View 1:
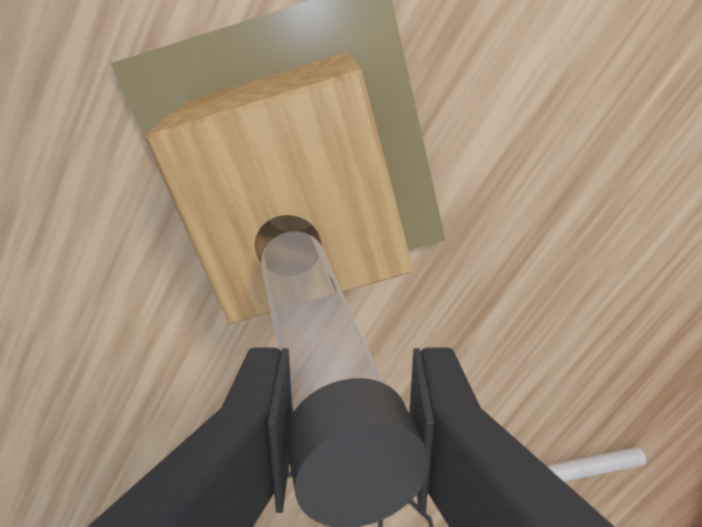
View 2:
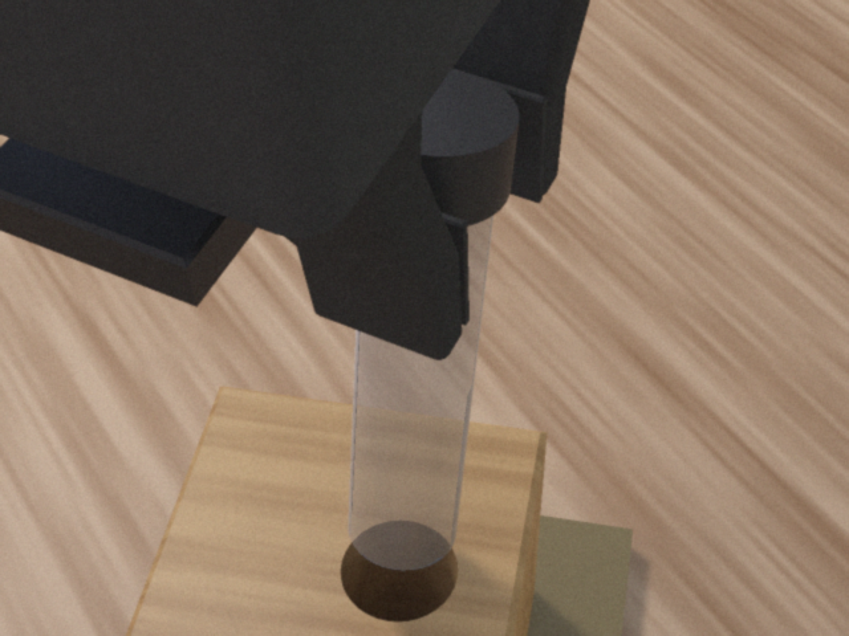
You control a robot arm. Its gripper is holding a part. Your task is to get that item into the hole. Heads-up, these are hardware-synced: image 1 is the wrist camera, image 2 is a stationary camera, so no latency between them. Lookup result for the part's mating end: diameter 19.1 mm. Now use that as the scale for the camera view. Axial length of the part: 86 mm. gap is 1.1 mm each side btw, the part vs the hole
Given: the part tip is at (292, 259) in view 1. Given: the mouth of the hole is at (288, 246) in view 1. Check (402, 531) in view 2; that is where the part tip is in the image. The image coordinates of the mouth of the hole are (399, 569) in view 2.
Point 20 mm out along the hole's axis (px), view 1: (286, 274)
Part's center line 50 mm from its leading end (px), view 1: (323, 353)
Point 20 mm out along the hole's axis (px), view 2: (395, 506)
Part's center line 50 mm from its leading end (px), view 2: (419, 313)
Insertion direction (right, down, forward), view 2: [0.02, 0.67, 0.74]
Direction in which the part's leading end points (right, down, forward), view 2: [-0.06, 0.77, 0.64]
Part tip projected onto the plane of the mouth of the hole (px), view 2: (403, 562)
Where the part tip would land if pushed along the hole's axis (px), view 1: (293, 246)
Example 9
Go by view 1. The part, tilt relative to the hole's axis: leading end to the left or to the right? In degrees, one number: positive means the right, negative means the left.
-9.1
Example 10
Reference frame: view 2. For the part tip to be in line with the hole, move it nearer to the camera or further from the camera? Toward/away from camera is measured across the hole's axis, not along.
Nearer
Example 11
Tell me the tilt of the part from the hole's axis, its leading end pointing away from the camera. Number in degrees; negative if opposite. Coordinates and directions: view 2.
-7.6
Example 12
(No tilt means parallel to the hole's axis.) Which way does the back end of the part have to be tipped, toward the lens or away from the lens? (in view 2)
Toward the lens
